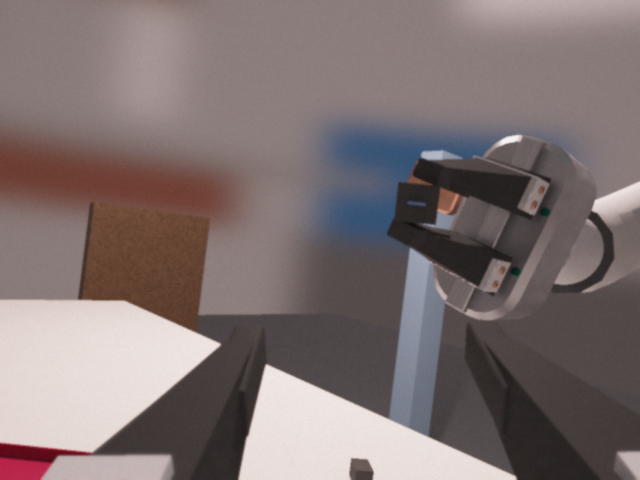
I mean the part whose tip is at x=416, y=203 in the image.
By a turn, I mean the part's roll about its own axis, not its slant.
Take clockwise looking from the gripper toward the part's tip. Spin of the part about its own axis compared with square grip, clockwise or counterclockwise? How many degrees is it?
17 deg clockwise
